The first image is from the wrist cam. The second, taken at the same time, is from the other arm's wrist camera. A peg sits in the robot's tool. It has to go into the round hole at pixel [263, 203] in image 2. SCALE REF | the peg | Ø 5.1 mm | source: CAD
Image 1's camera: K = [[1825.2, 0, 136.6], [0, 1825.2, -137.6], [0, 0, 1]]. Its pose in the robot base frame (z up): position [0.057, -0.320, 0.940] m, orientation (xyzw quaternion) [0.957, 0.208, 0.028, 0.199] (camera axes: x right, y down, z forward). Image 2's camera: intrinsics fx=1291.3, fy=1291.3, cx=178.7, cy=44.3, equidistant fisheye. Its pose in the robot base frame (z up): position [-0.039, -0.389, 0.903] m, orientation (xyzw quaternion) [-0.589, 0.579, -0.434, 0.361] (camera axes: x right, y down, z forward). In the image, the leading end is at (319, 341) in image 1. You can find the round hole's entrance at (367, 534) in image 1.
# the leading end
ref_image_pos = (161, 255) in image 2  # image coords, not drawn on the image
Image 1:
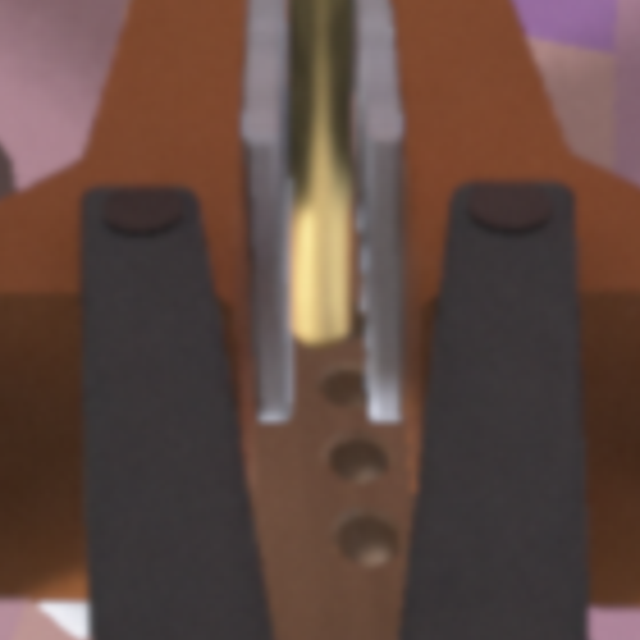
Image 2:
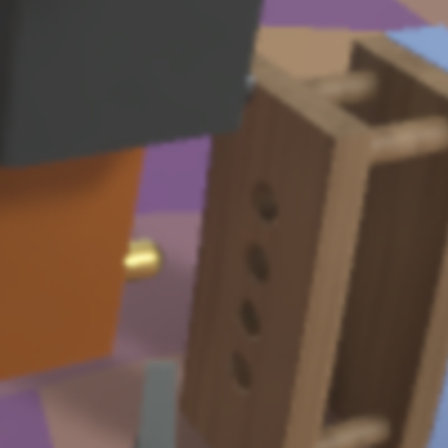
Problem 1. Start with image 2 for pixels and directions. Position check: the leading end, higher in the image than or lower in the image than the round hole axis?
lower

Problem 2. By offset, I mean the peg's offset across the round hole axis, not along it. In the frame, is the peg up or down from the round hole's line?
It's down from the line in the frame.

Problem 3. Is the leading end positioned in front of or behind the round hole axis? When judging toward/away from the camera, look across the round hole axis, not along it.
in front

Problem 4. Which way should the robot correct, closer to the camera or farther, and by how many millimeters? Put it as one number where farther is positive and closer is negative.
+2 mm

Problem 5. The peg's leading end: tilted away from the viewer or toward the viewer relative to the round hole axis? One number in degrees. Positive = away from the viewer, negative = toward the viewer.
-0.7
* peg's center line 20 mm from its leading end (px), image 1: (320, 131)
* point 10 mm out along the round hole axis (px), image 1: (367, 440)
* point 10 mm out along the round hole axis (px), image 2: (202, 215)
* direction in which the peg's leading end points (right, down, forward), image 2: [0.87, -0.10, 0.48]
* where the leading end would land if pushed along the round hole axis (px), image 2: (275, 231)
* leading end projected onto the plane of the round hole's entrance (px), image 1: (322, 513)
